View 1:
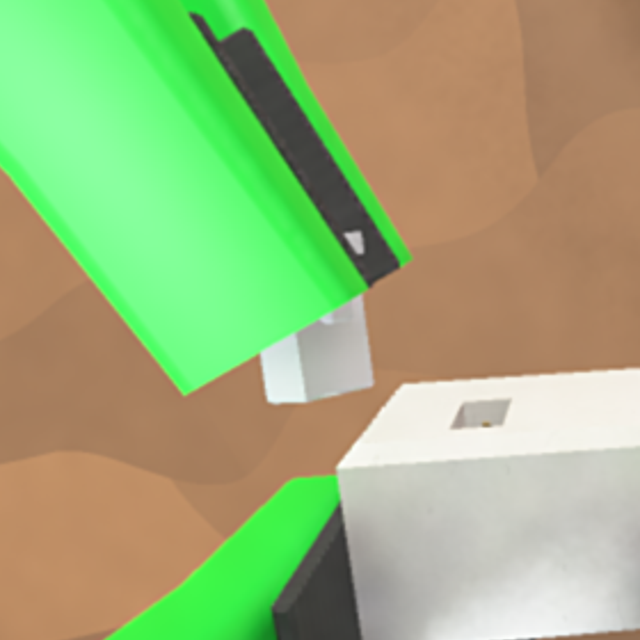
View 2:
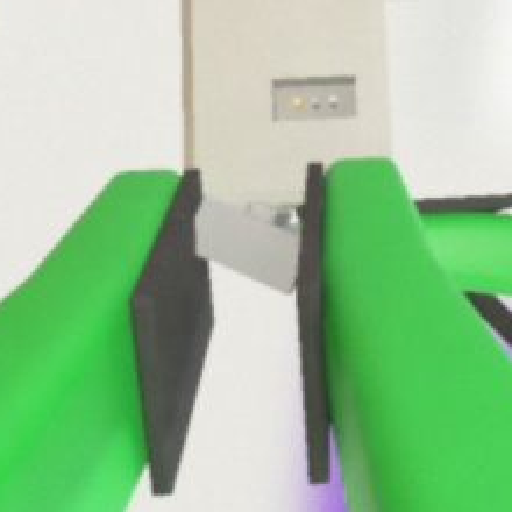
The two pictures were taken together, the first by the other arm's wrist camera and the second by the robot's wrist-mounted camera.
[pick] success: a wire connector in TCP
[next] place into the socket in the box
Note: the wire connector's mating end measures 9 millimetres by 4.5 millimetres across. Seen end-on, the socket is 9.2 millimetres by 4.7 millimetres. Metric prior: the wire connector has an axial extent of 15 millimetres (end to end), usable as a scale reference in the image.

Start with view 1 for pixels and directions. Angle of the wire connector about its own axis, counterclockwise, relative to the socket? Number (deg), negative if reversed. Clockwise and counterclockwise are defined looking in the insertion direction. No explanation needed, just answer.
-26.9
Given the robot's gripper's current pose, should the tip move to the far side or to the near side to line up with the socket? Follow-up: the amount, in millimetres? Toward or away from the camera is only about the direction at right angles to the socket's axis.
7.4 mm to the near side
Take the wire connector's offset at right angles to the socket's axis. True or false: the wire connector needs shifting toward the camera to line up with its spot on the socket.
True
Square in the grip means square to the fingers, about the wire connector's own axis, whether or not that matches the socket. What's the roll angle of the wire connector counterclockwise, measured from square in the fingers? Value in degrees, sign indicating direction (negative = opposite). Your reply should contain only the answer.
-26.8
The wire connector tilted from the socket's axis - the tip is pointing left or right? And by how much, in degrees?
0.0 degrees
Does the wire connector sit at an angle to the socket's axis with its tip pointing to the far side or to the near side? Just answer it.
near side
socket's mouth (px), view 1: (482, 413)
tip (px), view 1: (322, 394)
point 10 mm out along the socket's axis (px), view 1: (470, 306)
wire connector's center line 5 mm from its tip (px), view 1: (315, 342)
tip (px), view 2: (280, 241)
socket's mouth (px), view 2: (314, 98)
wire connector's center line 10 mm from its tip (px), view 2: (258, 243)
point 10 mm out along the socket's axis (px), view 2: (309, 82)
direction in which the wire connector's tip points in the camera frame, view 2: [0.07, 0.15, 0.99]
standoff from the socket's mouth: 1.7 mm
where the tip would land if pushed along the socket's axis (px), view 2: (281, 241)
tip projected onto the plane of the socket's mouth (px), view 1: (325, 412)
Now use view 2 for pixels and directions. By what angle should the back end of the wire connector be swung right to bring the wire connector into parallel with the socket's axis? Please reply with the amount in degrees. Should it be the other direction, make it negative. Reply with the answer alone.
7.0
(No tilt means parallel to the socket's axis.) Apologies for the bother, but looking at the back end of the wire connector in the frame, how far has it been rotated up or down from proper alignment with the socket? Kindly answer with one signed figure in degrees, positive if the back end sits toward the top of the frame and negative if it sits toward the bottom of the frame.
-2.0°
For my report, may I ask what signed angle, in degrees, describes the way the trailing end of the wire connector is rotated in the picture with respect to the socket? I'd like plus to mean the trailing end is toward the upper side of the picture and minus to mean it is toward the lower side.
-2.0°
